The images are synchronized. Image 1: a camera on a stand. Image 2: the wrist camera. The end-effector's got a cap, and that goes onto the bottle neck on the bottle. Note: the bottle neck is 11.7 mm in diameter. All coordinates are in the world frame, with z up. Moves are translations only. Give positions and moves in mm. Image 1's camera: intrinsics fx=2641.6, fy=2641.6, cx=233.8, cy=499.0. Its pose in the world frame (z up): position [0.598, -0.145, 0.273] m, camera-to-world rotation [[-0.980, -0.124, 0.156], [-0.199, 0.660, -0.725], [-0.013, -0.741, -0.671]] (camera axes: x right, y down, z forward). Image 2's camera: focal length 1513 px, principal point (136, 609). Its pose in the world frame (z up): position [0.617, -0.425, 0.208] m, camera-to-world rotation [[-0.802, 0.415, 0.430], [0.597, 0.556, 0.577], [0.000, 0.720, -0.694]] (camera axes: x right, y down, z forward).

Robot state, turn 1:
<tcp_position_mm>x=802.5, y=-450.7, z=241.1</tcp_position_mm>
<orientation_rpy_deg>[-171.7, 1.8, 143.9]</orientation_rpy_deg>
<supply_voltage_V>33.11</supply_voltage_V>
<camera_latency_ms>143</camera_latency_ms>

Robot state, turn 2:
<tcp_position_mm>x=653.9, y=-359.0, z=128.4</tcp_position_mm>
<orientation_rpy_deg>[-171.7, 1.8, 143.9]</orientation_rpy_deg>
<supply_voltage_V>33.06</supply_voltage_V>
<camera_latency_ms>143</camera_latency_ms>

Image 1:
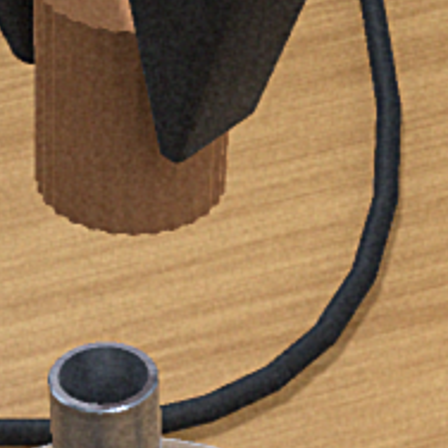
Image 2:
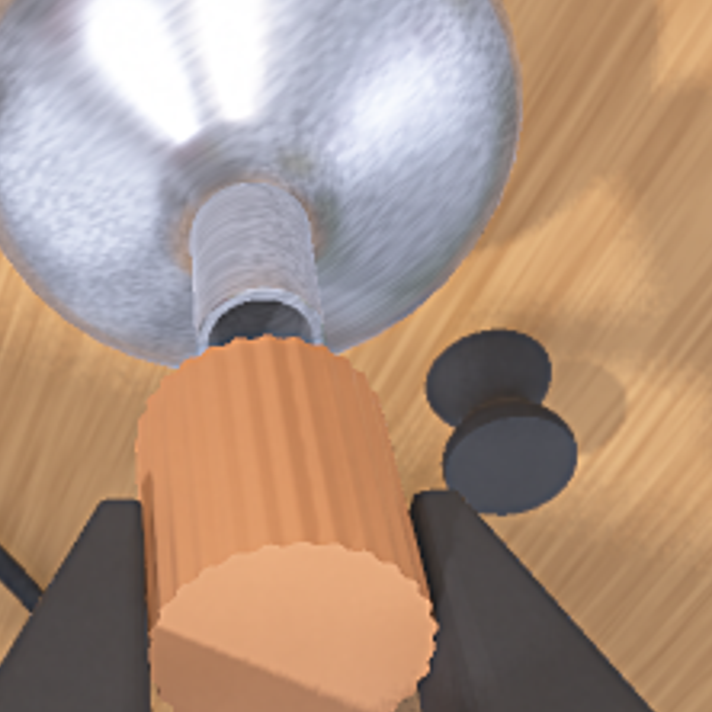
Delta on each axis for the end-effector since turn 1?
x=-148.6, y=91.7, z=-112.7

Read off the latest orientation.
[-171.7, 1.8, 143.9]
